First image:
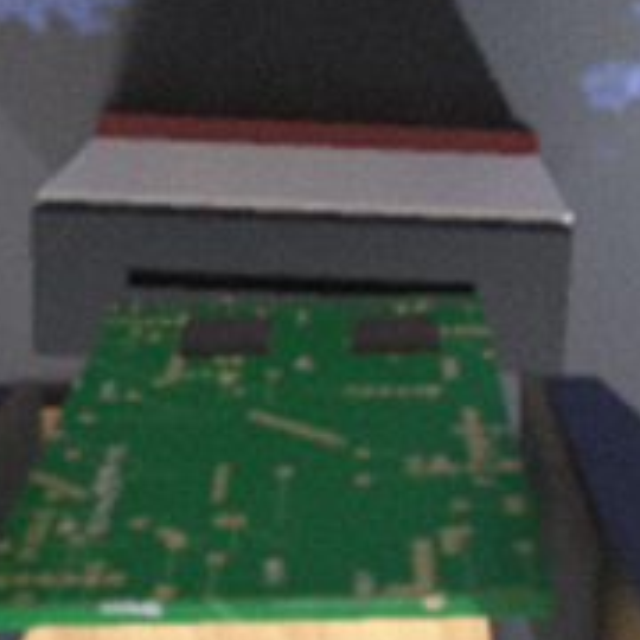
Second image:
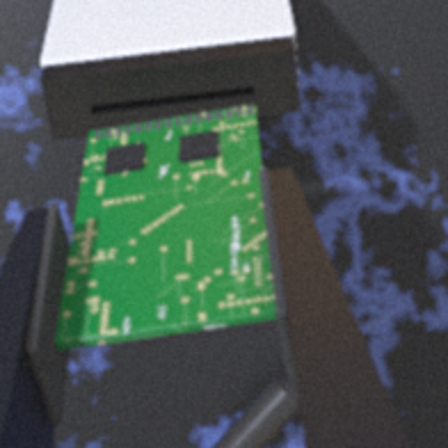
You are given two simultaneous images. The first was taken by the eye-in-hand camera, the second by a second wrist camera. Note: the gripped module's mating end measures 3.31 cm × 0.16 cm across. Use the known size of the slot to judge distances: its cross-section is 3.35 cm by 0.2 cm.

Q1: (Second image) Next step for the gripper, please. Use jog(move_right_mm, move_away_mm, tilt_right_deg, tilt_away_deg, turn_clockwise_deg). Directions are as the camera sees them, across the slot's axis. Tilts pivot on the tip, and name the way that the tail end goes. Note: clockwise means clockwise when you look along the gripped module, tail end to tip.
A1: jog(0.0, 0.0, 1, 2, 3)
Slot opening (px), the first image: (301, 285)
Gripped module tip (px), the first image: (298, 305)
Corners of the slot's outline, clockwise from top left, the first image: (126, 267), (476, 282), (474, 302), (126, 288)
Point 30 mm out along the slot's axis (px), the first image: (288, 367)
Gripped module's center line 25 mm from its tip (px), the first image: (288, 387)
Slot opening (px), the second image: (172, 100)
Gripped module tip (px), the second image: (172, 121)
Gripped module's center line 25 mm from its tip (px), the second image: (170, 185)
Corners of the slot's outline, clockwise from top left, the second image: (90, 106), (253, 86), (254, 95), (91, 114)
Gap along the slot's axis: 9 mm
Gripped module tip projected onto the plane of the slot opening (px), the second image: (172, 100)
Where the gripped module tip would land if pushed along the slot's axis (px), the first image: (301, 284)
